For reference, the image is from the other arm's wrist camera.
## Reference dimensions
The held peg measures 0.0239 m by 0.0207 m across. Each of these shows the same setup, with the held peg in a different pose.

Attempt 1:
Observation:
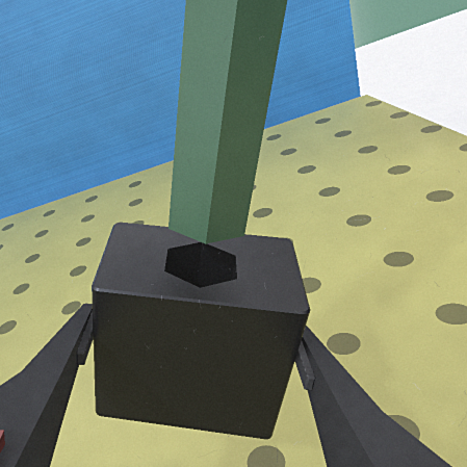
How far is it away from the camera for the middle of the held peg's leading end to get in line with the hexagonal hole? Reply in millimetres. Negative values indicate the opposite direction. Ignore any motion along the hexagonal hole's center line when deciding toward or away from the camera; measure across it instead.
0

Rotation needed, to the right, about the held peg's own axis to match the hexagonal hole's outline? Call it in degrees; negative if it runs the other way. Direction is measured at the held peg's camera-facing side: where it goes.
0

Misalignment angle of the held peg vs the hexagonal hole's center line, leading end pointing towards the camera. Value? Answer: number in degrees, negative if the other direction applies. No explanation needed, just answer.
0

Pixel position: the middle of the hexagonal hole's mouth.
(201, 263)

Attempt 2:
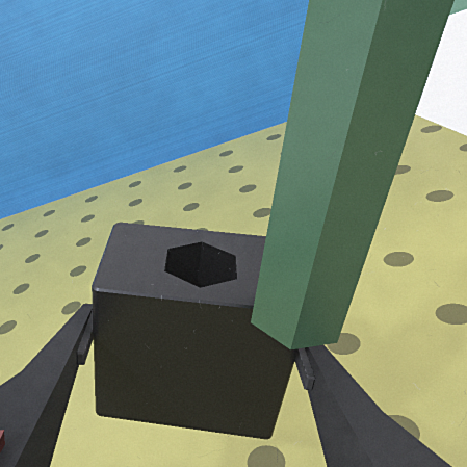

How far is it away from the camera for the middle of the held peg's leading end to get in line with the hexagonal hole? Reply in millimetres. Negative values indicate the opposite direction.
16

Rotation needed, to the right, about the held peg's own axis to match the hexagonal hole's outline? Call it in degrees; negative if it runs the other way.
12

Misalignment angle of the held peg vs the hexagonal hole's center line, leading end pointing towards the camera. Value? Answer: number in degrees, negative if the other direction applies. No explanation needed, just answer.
-3

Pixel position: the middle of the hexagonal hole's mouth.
(201, 263)

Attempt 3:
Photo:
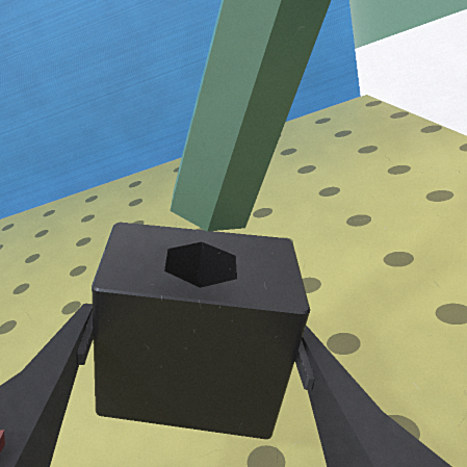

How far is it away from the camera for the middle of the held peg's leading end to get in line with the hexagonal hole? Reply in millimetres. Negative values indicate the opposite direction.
0

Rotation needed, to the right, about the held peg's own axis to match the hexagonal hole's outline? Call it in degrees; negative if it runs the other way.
0

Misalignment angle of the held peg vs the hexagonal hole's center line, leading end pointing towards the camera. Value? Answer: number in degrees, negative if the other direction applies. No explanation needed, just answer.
-1

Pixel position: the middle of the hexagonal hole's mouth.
(201, 263)

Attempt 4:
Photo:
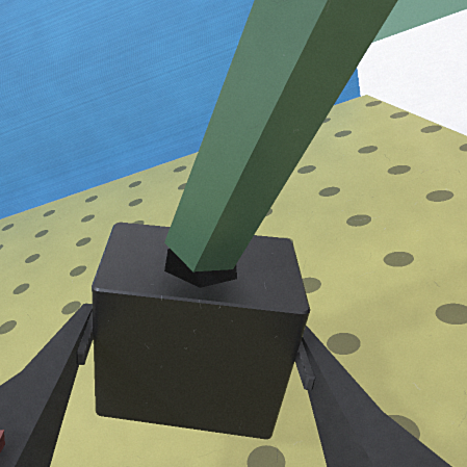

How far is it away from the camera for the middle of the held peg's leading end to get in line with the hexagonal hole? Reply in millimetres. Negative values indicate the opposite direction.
0

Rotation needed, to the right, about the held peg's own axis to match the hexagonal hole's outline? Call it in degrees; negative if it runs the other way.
9

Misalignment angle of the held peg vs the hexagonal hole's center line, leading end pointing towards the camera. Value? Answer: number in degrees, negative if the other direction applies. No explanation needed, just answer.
-18

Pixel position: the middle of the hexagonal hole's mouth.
(201, 263)

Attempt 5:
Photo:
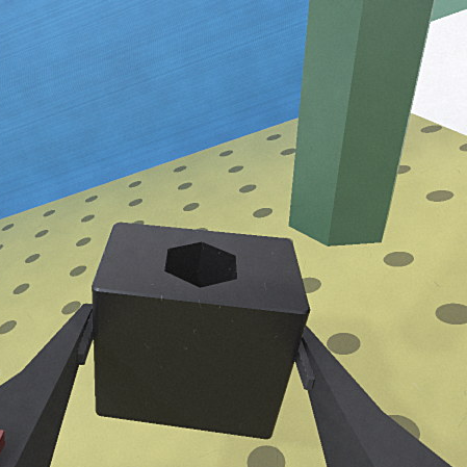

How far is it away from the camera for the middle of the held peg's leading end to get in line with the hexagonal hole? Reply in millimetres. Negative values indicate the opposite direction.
5

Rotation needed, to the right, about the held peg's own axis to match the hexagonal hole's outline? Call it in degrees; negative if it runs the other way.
22

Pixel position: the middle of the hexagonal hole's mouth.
(201, 263)

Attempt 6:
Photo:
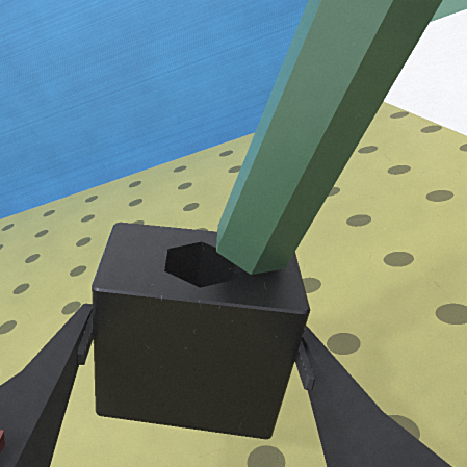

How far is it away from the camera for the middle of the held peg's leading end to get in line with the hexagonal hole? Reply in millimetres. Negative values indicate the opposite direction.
-6

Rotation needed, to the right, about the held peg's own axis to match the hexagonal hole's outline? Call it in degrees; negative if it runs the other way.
1

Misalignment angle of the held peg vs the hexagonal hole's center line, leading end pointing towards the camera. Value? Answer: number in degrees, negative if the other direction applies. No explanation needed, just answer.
-9

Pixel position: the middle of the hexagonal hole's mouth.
(201, 263)

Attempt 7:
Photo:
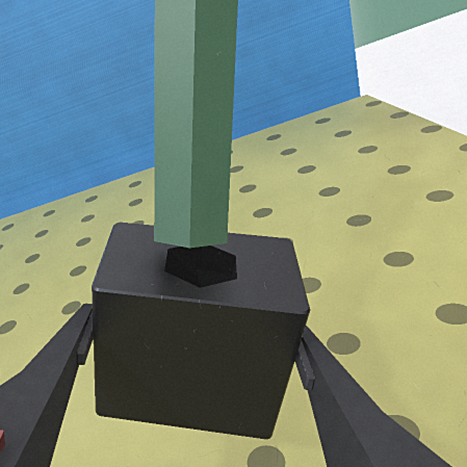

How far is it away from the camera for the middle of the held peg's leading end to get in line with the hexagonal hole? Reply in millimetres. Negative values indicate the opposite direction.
-3

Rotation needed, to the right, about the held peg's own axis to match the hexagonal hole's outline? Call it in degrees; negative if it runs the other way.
0

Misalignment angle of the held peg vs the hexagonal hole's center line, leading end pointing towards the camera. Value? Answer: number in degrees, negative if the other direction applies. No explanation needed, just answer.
17

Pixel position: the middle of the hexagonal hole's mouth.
(201, 263)
